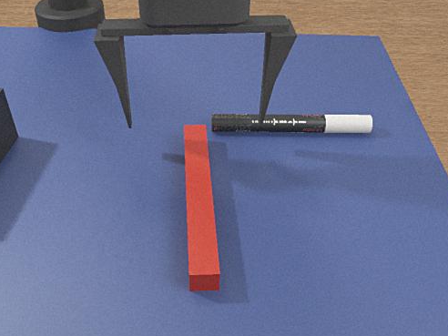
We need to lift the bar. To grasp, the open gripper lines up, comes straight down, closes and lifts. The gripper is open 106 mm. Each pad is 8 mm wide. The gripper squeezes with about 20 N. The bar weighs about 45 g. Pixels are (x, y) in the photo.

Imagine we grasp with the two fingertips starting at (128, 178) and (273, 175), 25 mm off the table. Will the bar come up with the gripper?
No
